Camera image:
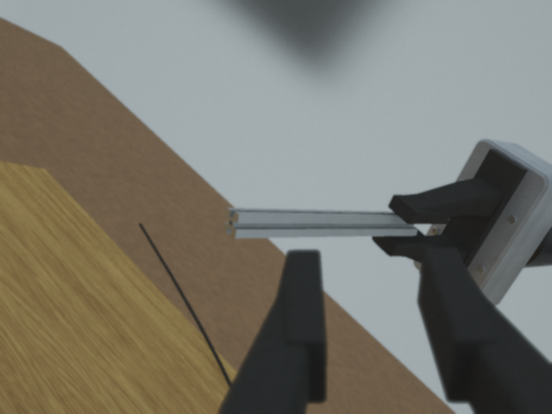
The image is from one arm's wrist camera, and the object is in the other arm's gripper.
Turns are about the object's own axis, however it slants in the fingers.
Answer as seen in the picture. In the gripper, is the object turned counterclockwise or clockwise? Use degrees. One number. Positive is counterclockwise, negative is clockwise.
18

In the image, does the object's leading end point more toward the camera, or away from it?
Toward

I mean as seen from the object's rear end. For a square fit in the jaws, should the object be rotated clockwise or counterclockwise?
Counterclockwise

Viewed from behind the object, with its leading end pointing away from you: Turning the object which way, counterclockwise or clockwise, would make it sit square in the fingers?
Counterclockwise

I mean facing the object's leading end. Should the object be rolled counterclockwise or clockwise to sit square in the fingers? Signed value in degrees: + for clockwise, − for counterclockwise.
18
